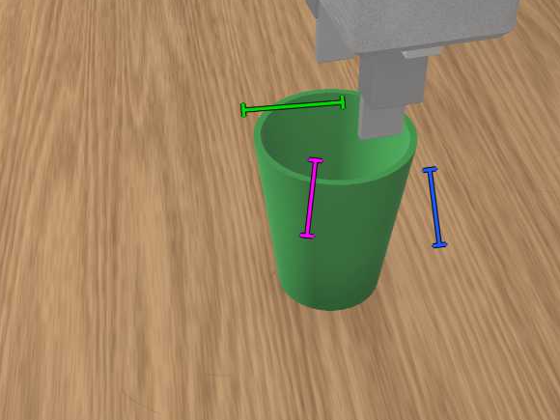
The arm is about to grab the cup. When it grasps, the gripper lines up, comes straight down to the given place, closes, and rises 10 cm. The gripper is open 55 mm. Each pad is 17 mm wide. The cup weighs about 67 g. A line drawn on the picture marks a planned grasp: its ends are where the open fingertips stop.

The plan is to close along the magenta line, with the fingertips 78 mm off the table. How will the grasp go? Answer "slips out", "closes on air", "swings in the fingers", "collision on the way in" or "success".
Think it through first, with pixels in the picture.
Open fingertips: (306, 235) and (315, 160)
Way in: clear.
The fingers overlap it by 16 mm from their tips.
Width at the pads: 8 mm
Once gripped, the pads press on it about 5° from head-on.
Weight: about 67 g
Center of mass: (331, 212), 36 mm horizontally from the middle of where it's gripped
The pads can hold that.
Answer: success
